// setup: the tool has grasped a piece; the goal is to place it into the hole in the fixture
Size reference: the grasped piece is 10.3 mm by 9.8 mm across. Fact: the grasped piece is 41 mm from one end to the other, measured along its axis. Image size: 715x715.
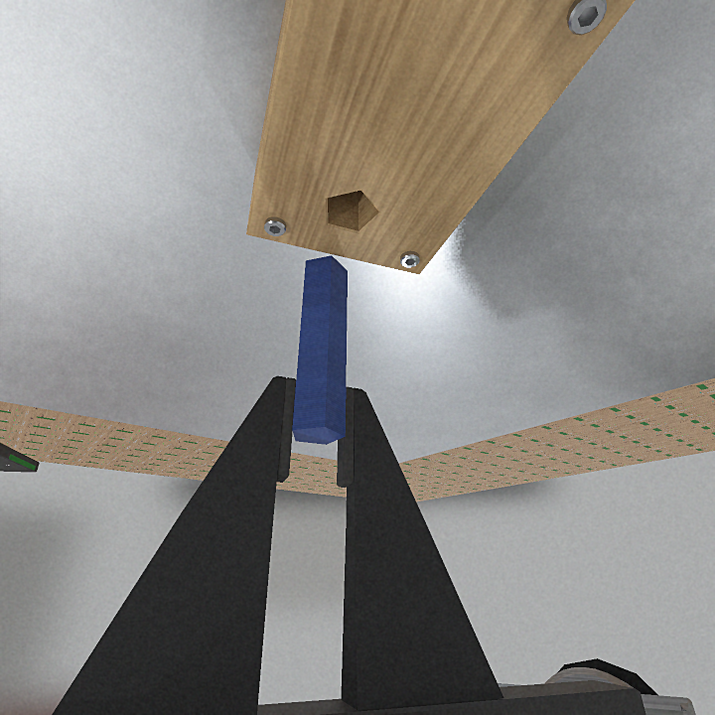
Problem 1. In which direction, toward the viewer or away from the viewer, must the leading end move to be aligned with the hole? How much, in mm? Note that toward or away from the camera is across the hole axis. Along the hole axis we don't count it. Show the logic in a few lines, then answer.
Leading end at (325, 270), hole at (351, 213)
Gap along the axis ≈ 1.7 mm
Pushed straight in, it lands at (325, 264)
Its miss has a component of 52.1 px away from the viewer
Scale that way ≈ 3.1 px/mm
Offset = 52.1 / 3.1 = 16.8 mm
So: toward, 16.8 mm
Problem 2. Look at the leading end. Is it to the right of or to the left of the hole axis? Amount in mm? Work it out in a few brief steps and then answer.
Leading end at (325, 270), hole at (351, 213)
Gap along the axis ≈ 1.7 mm
Pushed straight in, it lands at (325, 264)
Its miss has a component of 24.9 px to the left
Scale that way ≈ 4.47 px/mm
Offset = 24.9 / 4.47 = 5.6 mm
So: left, 5.6 mm
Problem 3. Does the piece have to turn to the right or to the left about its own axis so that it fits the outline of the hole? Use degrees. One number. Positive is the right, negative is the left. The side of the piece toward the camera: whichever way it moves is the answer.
0
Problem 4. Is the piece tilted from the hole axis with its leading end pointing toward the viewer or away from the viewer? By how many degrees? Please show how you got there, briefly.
If it were straight, the piece would be seen about 52° from end-on
It's seen about 49° from end-on
Its tail end leans 52 - 49 = 3° toward the viewer, so its leading end points away from the viewer
So: away, 3°
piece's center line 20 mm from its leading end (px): (321, 341)
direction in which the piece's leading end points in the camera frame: [0.00, -0.87, 0.49]
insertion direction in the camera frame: [-0.01, -0.89, 0.45]
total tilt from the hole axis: 3°
